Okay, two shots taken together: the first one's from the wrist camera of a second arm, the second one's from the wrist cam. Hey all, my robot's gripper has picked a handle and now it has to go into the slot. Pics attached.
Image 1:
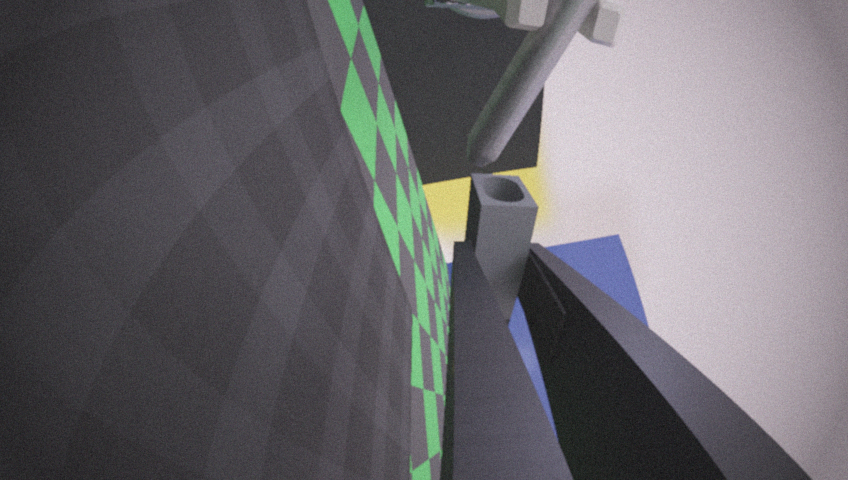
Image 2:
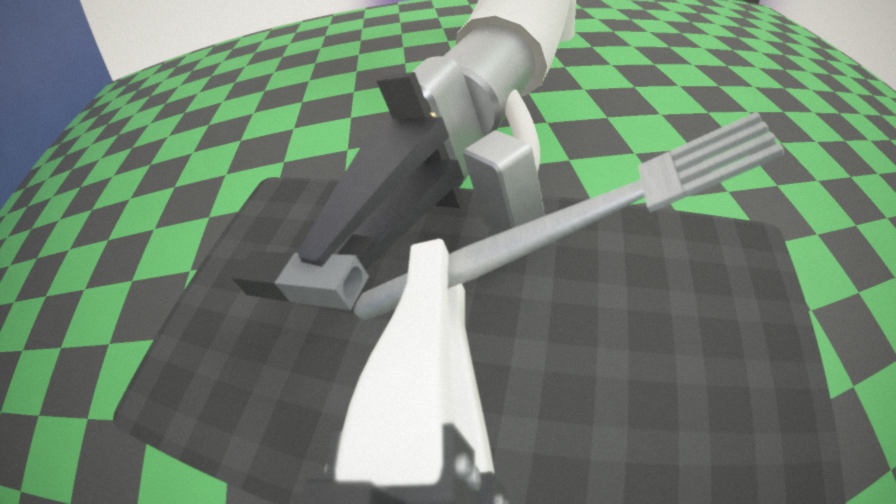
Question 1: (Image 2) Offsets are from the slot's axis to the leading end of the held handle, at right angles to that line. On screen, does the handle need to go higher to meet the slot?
Yes
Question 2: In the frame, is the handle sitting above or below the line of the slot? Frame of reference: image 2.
Below
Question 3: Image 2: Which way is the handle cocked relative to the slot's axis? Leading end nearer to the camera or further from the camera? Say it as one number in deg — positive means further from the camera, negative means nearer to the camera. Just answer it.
+15
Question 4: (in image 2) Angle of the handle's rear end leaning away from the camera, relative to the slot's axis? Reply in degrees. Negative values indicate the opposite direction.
-15
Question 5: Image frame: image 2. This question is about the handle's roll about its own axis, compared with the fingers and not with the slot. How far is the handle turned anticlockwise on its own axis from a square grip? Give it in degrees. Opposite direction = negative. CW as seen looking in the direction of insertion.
-2
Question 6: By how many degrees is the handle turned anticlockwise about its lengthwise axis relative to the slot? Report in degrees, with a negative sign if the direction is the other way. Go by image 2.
0
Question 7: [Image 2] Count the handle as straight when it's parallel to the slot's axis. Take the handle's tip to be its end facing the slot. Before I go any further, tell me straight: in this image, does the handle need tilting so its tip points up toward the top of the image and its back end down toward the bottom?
Yes
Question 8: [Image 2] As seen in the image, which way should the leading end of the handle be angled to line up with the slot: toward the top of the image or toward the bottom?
top
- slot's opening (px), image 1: [502, 188]
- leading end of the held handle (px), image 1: [474, 158]
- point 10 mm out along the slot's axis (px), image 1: [507, 149]
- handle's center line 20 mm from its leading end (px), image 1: [514, 93]
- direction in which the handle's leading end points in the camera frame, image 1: [-0.41, 0.67, 0.62]
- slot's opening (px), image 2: [352, 282]
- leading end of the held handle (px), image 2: [359, 308]
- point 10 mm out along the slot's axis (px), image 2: [372, 284]
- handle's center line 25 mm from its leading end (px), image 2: [401, 291]
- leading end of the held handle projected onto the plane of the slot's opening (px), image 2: [351, 307]
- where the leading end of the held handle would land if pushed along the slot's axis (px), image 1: [473, 174]
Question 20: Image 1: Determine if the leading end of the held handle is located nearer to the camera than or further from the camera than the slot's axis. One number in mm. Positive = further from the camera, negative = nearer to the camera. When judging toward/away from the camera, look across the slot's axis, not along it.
+6.6
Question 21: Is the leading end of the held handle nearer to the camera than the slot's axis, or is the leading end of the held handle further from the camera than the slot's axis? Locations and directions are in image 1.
further
